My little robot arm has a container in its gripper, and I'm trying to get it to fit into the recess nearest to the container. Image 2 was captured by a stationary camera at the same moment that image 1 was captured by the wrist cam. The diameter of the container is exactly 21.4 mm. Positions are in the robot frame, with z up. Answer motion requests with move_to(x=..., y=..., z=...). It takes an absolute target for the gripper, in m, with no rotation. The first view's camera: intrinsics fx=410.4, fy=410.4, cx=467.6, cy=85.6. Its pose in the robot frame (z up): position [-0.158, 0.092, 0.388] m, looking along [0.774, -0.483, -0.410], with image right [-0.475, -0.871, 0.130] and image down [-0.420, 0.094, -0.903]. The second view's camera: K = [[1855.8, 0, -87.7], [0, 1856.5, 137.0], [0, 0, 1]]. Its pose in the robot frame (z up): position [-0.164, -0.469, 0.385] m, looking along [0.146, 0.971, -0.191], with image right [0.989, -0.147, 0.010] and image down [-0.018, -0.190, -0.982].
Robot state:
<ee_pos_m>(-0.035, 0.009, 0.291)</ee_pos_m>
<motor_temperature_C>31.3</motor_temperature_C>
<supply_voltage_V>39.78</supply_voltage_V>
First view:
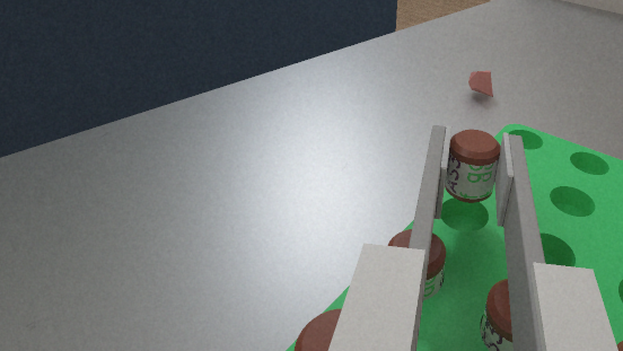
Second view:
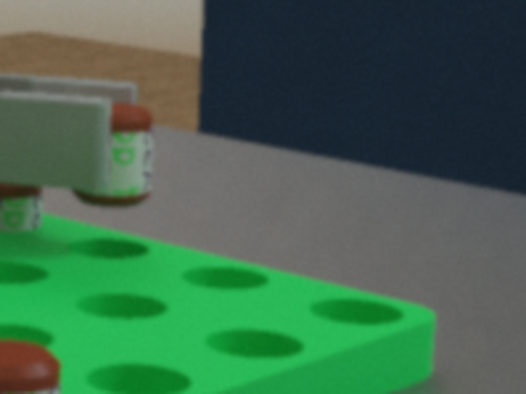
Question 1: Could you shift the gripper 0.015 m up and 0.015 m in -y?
move_to(x=-0.035, y=-0.006, z=0.306)

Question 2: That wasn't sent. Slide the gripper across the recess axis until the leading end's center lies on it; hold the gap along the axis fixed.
move_to(x=-0.035, y=0.009, z=0.291)

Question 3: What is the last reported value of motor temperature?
31.3 C
